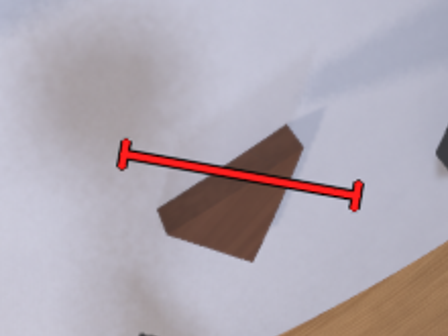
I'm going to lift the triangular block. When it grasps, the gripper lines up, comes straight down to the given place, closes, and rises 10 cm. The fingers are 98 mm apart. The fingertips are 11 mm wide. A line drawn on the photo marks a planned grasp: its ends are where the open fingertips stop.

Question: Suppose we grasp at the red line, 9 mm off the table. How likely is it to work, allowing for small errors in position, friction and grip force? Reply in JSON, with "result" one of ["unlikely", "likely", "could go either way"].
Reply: {"result": "likely"}
